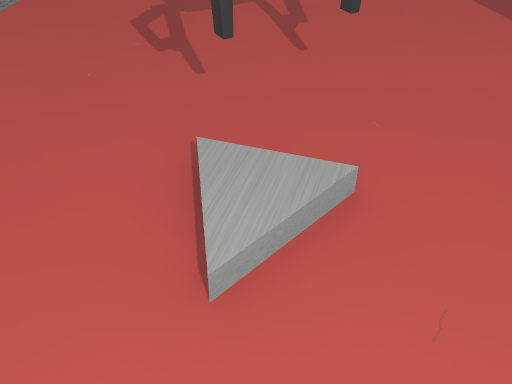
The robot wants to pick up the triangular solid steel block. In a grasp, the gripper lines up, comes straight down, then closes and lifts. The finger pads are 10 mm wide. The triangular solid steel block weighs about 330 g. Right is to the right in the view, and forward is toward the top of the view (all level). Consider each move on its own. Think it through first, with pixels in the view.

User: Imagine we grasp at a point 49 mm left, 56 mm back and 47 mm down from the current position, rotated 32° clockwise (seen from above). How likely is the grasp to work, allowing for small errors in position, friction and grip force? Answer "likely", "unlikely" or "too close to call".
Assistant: Open fingertips: (116, 154) and (265, 157)
Their height above the table: 3 mm
Way in: clear.
The fingers overlap it by 11 mm from their tips.
They meet a corner or a slope.
That's too steep for friction to hold.
Answer: unlikely

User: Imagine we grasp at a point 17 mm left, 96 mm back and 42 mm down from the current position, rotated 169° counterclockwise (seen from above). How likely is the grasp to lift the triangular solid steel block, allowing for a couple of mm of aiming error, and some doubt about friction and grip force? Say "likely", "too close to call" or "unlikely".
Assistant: Open fingertips: (171, 219) and (335, 185)
Their height above the table: 7 mm
Way in: a finger hits the triangular solid steel block at (342, 165).
Answer: unlikely

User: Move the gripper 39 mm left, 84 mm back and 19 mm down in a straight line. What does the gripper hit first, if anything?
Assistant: Path of the gripper's tip: (290, 22) to (202, 139)
Height above the table: 50 mm to 30 mm
Nothing is in the way.
Answer: Nothing
